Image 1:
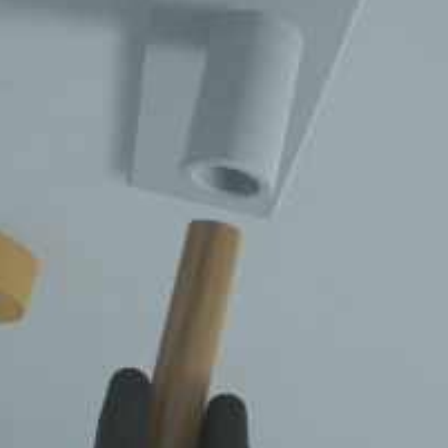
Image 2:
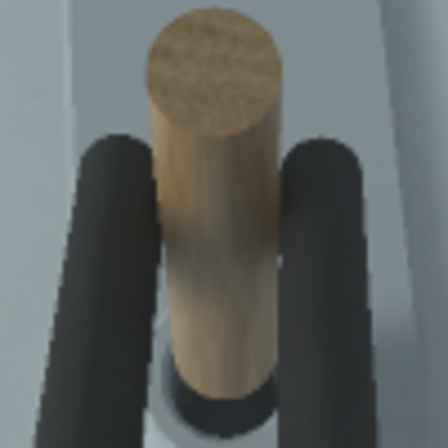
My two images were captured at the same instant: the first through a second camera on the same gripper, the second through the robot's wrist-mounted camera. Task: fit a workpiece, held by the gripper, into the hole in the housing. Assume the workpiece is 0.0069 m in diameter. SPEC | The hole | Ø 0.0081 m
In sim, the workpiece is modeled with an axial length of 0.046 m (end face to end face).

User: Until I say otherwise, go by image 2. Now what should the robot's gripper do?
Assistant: It's lined up and straight, so push it straight in.
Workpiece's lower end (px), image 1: (214, 230)
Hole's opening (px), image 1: (225, 181)
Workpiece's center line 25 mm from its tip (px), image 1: (170, 429)
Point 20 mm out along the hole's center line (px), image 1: (192, 332)
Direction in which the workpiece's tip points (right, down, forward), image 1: [0.22, -0.87, 0.43]
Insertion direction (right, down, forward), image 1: [0.22, -0.87, 0.44]
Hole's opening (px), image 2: (226, 375)
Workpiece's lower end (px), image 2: (225, 346)
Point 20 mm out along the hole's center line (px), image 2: (221, 283)
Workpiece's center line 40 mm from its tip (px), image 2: (215, 118)
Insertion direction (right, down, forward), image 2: [0.02, 0.55, 0.84]
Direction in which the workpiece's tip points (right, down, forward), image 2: [0.01, 0.55, 0.83]
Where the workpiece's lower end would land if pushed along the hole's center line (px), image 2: (226, 375)
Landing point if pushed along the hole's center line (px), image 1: (225, 181)
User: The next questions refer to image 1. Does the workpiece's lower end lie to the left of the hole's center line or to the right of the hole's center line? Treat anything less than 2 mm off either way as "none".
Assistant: none
